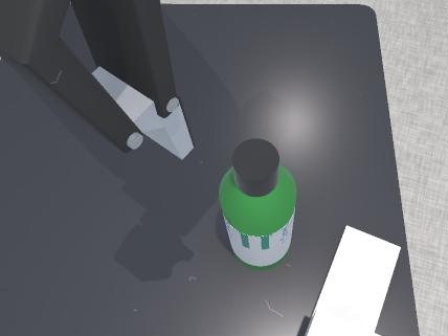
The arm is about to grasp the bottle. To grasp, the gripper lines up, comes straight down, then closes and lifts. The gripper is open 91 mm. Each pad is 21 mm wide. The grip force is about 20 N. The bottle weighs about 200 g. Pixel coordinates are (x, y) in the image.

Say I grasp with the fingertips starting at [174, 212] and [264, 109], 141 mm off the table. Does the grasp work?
No.
